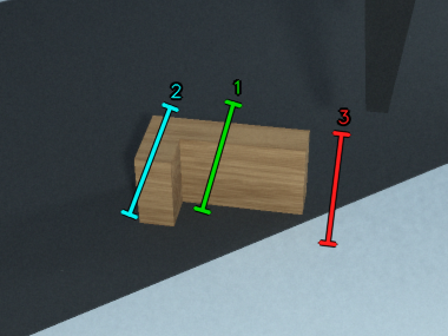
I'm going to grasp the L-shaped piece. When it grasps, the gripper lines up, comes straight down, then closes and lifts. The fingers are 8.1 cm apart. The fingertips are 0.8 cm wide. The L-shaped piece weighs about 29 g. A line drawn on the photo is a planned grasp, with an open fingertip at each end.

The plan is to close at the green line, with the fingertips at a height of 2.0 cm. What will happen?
It's held firmly, and lifts cleanly.
